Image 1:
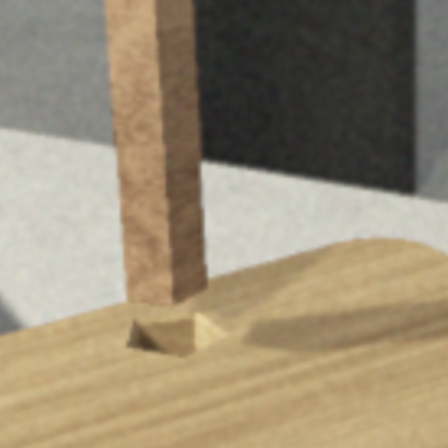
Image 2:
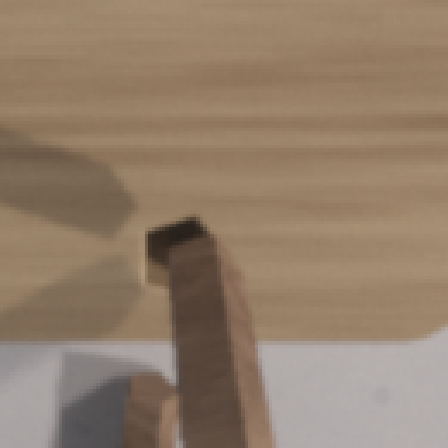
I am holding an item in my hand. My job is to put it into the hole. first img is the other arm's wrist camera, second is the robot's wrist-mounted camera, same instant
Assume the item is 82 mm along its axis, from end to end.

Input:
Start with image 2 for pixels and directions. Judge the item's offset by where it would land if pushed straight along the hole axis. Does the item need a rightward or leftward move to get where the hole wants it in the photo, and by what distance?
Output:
Leftward, 3.0 mm

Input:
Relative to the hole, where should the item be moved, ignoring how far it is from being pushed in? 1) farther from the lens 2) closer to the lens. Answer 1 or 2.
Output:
1

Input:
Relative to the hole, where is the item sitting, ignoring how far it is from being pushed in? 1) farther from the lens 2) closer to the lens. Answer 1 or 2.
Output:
2

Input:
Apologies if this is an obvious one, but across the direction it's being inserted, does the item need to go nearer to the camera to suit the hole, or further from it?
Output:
further
